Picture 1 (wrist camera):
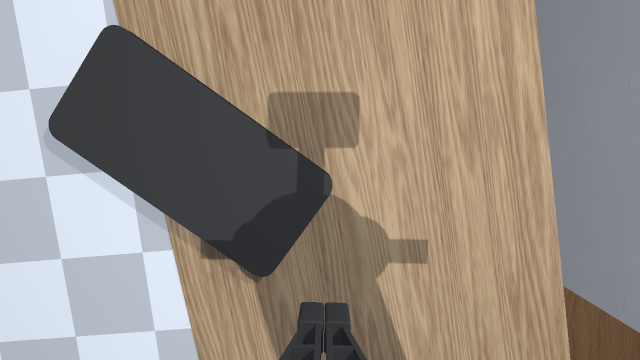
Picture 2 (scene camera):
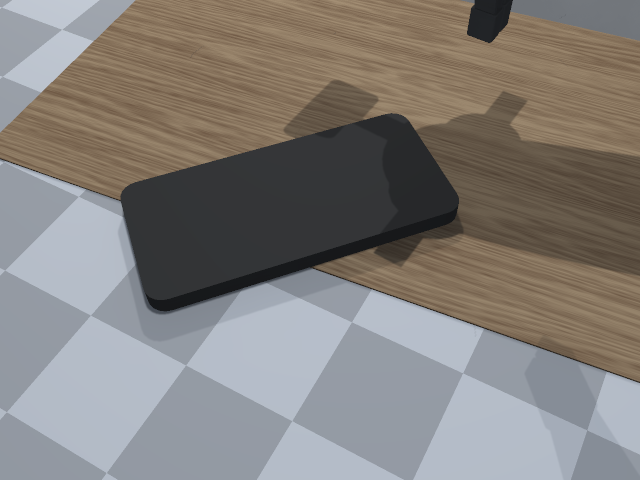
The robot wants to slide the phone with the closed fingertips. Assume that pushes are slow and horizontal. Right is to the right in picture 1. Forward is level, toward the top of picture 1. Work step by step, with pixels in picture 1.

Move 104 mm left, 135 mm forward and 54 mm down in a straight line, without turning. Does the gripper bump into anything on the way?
Path of the gripper's tip: (324, 317) to (121, 8)
Height above the table: 85 mm to 31 mm
Nothing is in the way.
Answer: No
